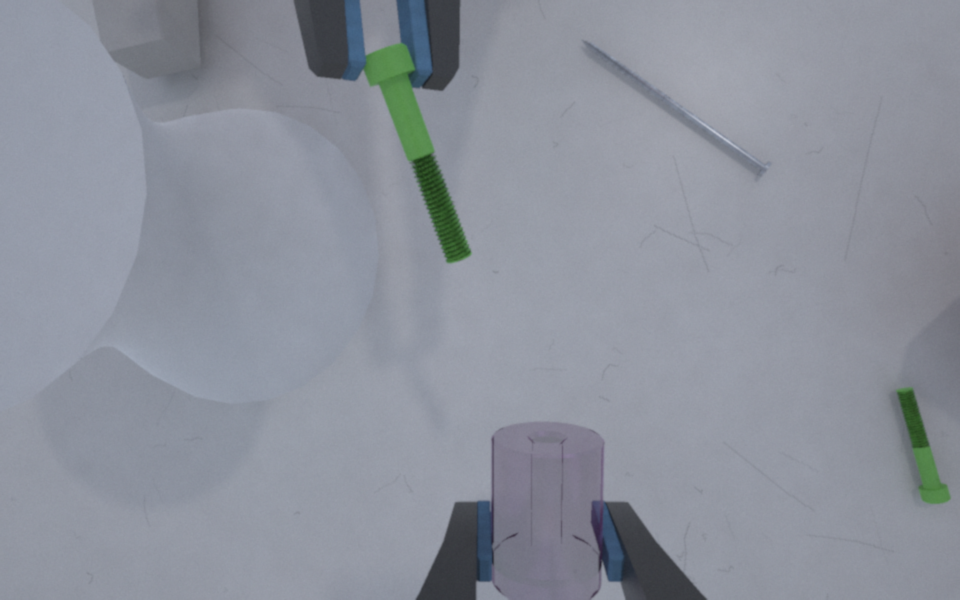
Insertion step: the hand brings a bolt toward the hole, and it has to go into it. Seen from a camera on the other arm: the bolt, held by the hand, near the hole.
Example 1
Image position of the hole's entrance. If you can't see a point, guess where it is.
(547, 436)
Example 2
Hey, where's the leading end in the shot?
(459, 258)
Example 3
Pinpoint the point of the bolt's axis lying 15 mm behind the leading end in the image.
(420, 154)
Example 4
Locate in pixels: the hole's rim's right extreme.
(563, 437)
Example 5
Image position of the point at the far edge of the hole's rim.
(546, 432)
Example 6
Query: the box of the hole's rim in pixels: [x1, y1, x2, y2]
[531, 432, 563, 441]
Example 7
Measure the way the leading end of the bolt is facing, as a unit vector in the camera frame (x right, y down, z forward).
[0.33, 0.90, 0.29]
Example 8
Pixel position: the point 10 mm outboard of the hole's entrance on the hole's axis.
(548, 373)
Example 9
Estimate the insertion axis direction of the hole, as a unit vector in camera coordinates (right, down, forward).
[0.00, 0.99, 0.10]
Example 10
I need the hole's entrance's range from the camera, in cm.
10.2 cm
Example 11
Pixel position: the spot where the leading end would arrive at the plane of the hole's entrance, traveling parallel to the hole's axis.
(460, 452)
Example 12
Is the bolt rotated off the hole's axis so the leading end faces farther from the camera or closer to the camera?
Farther
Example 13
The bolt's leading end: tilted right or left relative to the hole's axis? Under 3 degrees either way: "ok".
Right
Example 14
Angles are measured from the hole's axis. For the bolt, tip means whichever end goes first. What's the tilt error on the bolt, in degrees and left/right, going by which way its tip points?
19° right
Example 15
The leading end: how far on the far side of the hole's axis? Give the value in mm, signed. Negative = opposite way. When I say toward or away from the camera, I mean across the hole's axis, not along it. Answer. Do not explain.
-7.9
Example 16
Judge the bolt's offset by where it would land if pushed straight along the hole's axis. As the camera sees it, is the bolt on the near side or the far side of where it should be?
the near side
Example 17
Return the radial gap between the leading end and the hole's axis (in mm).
15.2
